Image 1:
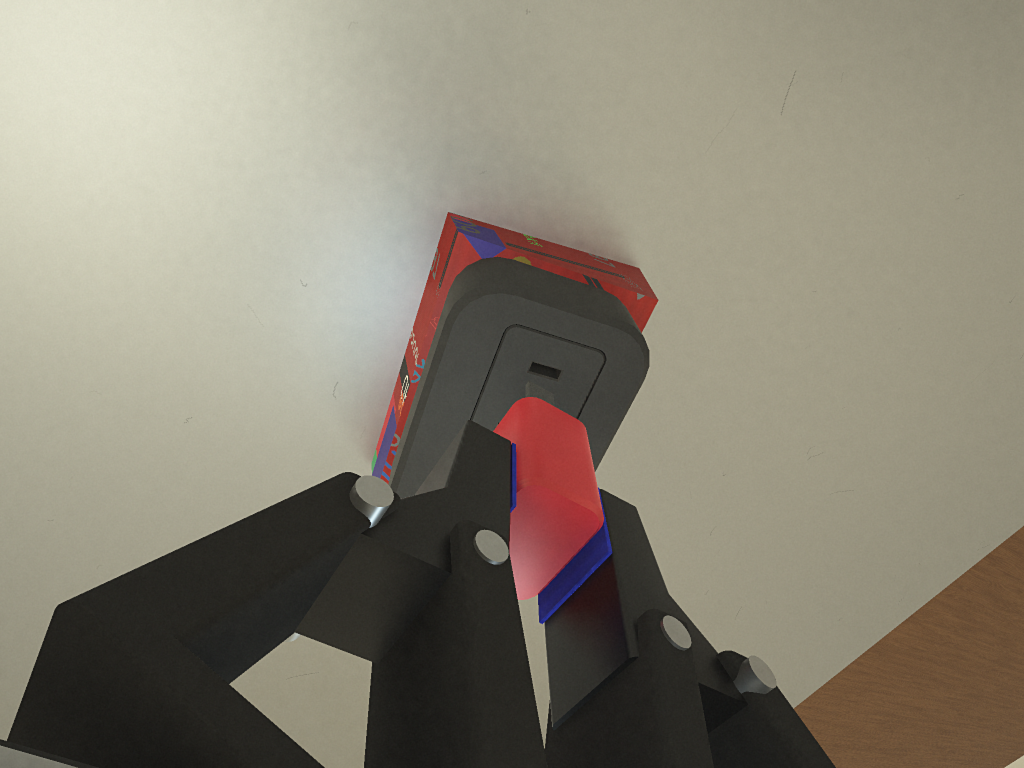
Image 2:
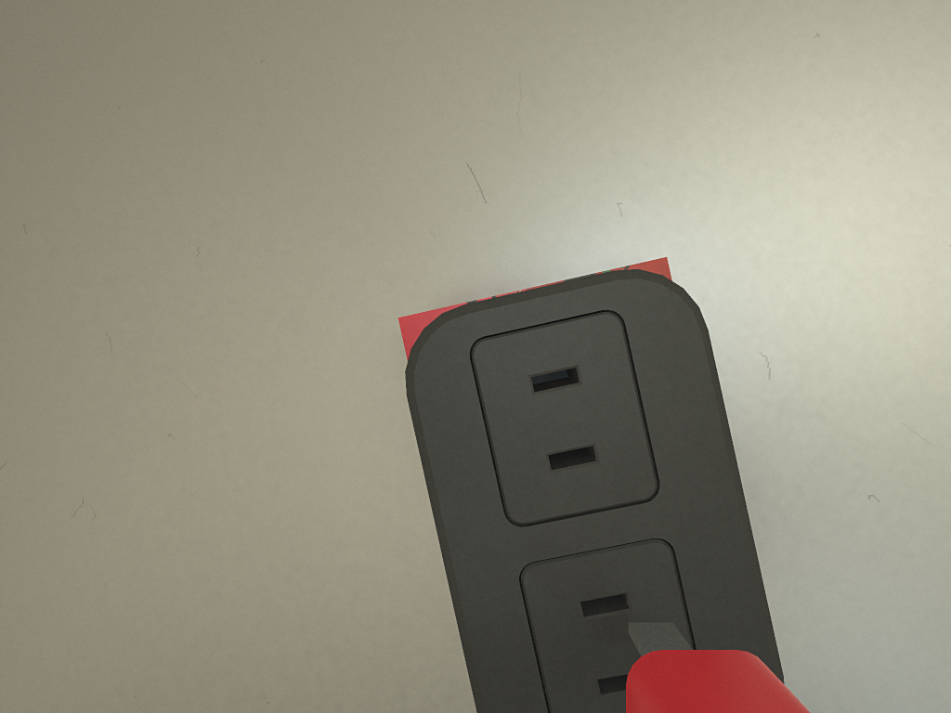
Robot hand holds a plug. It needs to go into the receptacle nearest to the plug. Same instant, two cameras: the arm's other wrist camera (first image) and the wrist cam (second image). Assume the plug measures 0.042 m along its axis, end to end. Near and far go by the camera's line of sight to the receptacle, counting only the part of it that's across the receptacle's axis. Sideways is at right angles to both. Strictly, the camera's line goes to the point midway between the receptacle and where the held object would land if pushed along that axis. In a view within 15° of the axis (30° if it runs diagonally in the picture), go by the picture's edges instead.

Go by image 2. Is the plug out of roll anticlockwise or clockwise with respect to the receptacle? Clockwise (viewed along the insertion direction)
clockwise
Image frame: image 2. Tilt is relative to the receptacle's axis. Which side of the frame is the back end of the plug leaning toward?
Right
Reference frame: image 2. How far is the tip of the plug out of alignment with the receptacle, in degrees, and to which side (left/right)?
3 degrees, left
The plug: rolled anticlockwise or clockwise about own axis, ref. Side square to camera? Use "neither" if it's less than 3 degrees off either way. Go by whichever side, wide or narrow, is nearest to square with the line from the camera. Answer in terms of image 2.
clockwise
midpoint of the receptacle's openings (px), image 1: [535, 394]
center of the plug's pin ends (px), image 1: [523, 409]
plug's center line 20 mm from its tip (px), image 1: [525, 464]
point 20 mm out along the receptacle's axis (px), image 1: [544, 443]
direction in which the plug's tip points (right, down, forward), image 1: [0.00, -0.48, 0.88]
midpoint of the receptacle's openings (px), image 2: [613, 645]
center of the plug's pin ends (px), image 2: [649, 671]
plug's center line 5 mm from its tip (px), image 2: [661, 693]
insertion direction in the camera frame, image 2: [0.06, -0.02, 1.00]
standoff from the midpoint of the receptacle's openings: 8 mm
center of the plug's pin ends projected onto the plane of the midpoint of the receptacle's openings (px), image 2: [635, 639]
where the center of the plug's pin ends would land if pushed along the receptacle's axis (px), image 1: [520, 391]
